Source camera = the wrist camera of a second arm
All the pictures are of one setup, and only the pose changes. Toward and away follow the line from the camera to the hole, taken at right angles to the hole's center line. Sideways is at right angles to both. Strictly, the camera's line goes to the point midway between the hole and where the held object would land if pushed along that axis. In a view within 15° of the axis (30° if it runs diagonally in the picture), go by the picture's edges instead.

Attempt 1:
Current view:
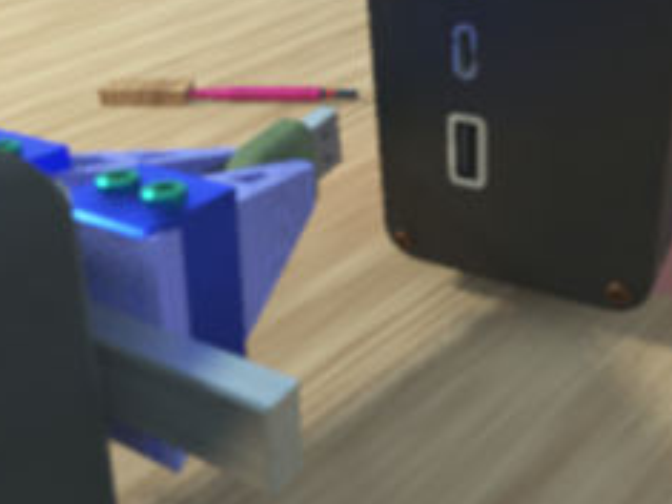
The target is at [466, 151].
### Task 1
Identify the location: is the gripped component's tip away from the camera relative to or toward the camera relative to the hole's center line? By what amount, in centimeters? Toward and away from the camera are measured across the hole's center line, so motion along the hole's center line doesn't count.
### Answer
2.12 cm away
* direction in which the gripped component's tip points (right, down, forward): [0.54, -0.46, 0.71]
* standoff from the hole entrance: 0.18 cm

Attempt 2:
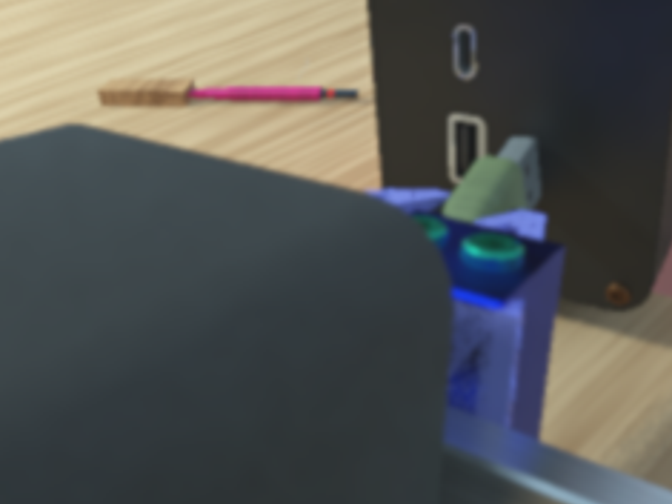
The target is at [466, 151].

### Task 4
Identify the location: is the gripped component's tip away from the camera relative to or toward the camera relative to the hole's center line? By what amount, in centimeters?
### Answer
0.65 cm toward
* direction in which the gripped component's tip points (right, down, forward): [0.50, -0.52, 0.69]
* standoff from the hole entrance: 0.06 cm

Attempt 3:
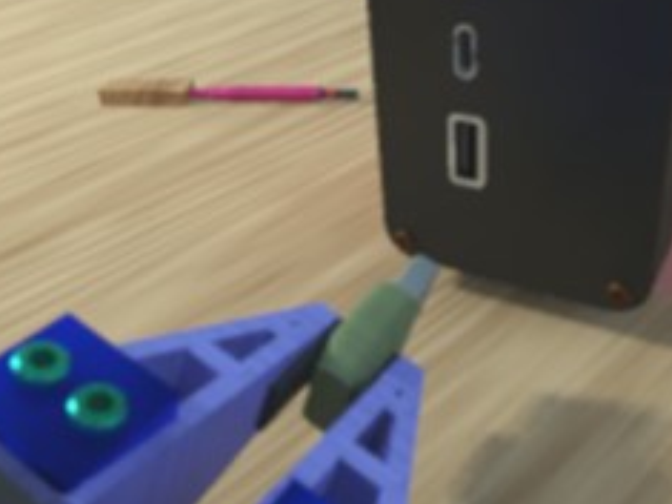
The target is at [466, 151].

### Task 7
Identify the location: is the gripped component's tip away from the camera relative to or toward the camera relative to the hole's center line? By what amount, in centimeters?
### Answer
0.94 cm away
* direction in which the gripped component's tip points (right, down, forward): [0.53, -0.46, 0.71]
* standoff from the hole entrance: 2.53 cm

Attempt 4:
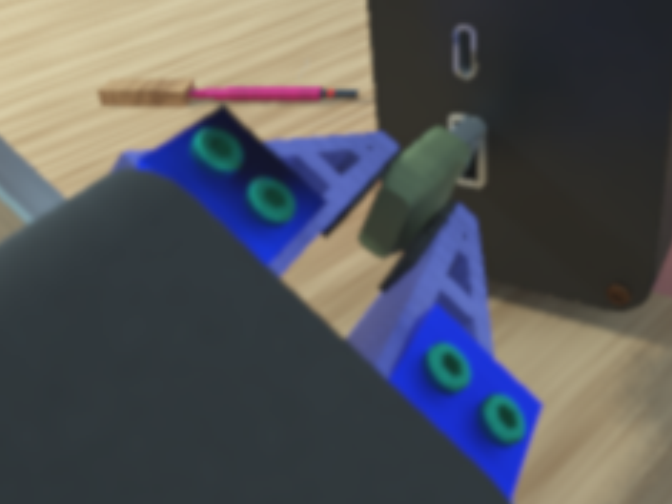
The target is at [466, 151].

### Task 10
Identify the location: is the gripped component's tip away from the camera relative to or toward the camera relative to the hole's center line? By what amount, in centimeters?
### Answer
0.13 cm toward
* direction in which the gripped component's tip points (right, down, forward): [0.54, -0.43, 0.72]
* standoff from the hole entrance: 0.09 cm

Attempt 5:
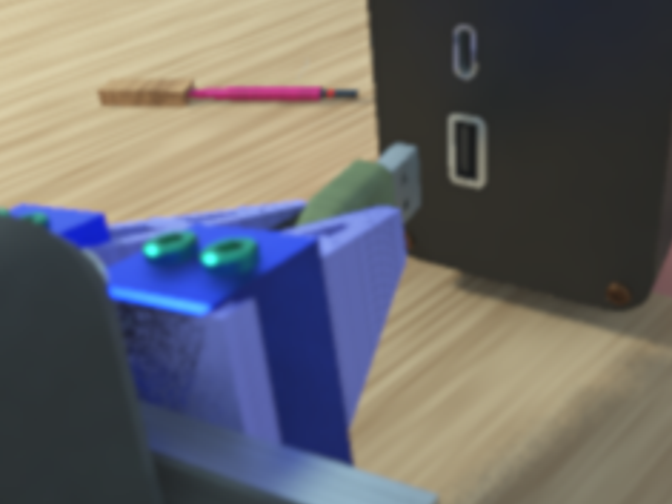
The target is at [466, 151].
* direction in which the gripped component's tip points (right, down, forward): [0.54, -0.46, 0.71]
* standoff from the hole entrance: 1.39 cm

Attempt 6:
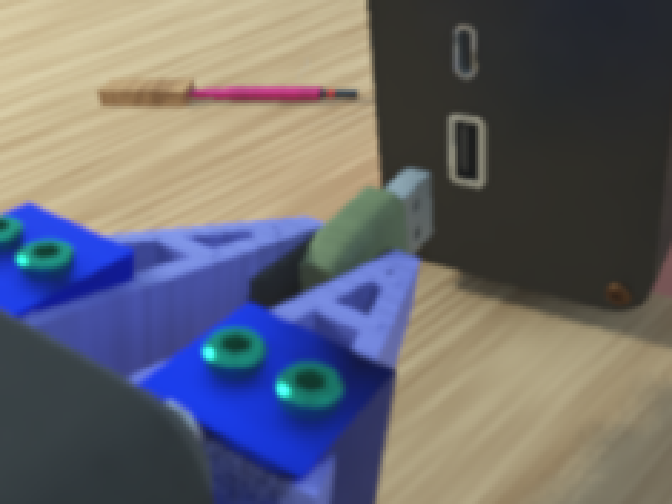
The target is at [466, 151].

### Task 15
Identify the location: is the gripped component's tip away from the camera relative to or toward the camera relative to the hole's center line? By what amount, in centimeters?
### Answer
0.03 cm toward
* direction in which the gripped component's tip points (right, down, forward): [0.54, -0.46, 0.71]
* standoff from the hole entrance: 1.99 cm

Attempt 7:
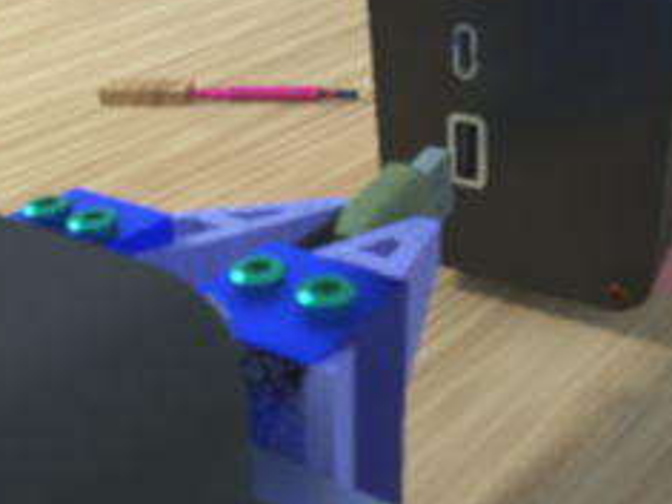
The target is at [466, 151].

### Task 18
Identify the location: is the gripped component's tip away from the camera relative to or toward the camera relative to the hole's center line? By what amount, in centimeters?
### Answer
0.00 cm
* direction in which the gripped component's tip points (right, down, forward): [0.54, -0.46, 0.71]
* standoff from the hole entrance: 1.11 cm

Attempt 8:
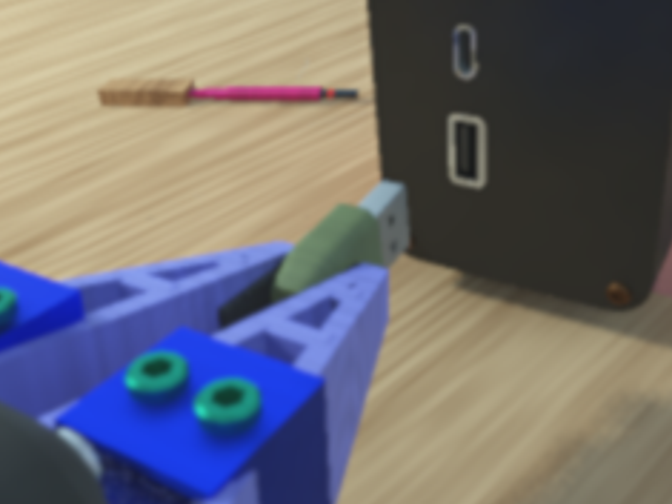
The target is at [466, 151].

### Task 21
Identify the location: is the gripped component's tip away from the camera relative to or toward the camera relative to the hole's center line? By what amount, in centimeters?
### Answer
0.14 cm away
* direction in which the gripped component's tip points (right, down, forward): [0.52, -0.49, 0.70]
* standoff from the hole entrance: 2.45 cm
